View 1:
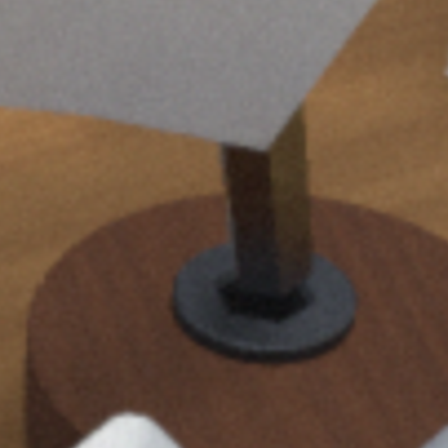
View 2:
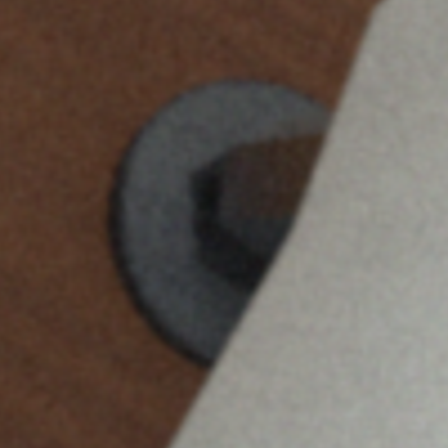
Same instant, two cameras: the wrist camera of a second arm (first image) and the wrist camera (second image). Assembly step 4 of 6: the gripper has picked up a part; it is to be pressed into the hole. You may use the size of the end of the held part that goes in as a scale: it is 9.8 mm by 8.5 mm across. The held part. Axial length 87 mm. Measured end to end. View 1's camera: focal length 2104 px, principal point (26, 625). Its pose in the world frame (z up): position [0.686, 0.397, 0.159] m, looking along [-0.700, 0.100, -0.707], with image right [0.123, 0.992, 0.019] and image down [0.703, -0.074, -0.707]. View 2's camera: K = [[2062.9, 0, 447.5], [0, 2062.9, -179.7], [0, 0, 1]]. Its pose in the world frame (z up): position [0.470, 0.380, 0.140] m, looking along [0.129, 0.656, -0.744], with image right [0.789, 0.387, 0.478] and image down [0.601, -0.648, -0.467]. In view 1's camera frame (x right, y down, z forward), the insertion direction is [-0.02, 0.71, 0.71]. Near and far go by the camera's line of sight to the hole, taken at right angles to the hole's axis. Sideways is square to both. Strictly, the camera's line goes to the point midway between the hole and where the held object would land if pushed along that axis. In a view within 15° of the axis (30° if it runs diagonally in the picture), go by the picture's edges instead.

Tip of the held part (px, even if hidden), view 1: (272, 268)
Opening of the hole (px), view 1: (264, 291)
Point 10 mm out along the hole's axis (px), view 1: (273, 217)
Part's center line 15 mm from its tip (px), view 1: (264, 176)
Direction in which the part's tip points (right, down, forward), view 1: [0.15, 0.52, 0.84]
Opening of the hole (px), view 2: (265, 220)
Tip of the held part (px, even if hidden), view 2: (274, 192)
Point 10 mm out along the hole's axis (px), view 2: (328, 170)
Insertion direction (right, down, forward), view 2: [-0.48, 0.47, 0.74]
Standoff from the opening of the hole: 0.0024 m
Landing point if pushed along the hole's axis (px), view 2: (259, 203)
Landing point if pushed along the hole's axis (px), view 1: (270, 286)
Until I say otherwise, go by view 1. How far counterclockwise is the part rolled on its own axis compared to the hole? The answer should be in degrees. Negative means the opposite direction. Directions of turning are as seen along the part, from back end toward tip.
-5
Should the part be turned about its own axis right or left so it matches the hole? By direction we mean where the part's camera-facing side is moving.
Right
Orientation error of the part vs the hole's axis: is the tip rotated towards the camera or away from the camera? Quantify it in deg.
Away, 15°
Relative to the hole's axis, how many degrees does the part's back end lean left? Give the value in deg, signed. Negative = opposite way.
+8
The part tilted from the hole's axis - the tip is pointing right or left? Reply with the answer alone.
Right
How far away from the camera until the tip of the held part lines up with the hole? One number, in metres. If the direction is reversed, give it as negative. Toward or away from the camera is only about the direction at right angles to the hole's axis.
-0.0010
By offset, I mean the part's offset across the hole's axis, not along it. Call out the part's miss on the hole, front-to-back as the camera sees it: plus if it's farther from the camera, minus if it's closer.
+1.0 mm
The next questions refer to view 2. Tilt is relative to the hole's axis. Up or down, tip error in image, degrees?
Up 15°
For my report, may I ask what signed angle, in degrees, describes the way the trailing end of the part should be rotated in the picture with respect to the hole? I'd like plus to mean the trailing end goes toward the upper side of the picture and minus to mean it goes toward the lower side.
+15°
